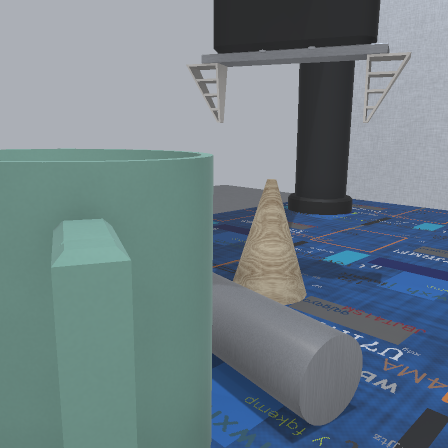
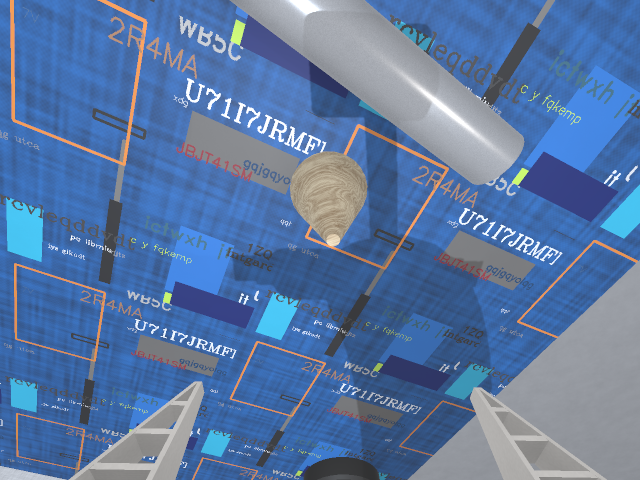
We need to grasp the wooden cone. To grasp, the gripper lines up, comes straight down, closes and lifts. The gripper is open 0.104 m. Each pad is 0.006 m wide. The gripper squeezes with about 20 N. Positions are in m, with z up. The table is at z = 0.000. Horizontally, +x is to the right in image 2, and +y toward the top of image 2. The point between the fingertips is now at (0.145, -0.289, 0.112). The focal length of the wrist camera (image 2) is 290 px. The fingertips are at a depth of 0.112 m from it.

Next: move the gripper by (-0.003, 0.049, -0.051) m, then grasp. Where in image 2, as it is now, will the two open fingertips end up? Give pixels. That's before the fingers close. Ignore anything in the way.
(219, 219) and (438, 225)

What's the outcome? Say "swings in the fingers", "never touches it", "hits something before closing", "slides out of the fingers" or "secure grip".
secure grip

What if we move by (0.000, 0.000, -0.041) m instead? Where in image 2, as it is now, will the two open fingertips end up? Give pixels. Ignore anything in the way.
(232, 316) and (434, 320)

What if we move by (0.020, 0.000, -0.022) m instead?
(265, 344) and (494, 349)

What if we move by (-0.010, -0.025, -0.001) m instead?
(190, 425) and (434, 430)
